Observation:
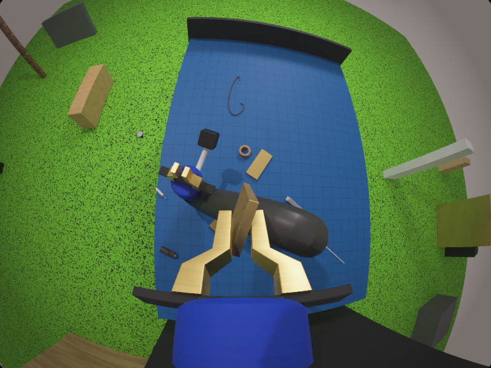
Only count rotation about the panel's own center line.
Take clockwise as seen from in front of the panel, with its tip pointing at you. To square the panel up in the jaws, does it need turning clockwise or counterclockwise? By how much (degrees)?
19° clockwise
